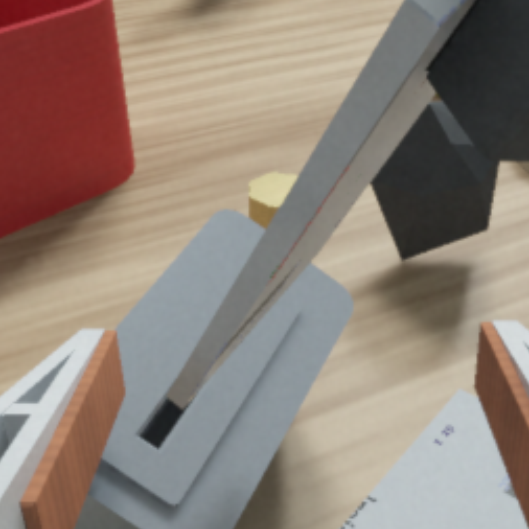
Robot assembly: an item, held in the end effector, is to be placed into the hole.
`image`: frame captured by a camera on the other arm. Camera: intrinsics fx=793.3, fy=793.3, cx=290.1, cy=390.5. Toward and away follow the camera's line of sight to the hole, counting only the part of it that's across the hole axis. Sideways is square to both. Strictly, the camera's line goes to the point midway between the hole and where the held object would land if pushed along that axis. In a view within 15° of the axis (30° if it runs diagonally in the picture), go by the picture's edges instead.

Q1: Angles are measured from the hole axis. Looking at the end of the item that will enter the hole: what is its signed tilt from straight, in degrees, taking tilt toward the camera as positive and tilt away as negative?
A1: -8°

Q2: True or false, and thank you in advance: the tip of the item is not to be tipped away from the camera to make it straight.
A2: True

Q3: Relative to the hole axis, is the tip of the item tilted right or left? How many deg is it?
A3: Right, 1°

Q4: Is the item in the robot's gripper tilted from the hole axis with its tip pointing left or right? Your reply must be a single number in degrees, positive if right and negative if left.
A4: +1

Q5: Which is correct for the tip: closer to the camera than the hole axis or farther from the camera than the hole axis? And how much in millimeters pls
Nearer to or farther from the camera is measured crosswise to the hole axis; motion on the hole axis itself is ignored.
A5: Closer, 3.2 mm

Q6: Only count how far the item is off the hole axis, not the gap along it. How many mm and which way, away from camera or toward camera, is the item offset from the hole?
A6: 3.2 mm toward the camera.

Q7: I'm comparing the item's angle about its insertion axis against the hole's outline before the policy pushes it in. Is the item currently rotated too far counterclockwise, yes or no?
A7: No.

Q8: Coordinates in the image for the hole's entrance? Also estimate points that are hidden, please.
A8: (205, 362)

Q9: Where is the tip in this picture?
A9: (248, 318)

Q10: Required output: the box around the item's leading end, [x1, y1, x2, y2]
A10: [165, 241, 318, 410]

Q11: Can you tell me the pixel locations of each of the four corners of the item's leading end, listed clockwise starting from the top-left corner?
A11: (304, 241), (318, 253), (182, 410), (165, 396)

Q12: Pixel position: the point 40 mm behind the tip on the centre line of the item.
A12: (372, 136)

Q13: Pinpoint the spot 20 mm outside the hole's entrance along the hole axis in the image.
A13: (254, 292)

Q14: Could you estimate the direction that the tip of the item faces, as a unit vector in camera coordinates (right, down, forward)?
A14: [-0.37, 0.40, 0.84]

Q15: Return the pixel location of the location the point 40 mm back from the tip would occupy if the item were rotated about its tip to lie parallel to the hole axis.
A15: (393, 113)

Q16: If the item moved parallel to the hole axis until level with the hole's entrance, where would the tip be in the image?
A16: (205, 380)

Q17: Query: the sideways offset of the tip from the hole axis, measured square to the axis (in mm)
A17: 3.5 mm
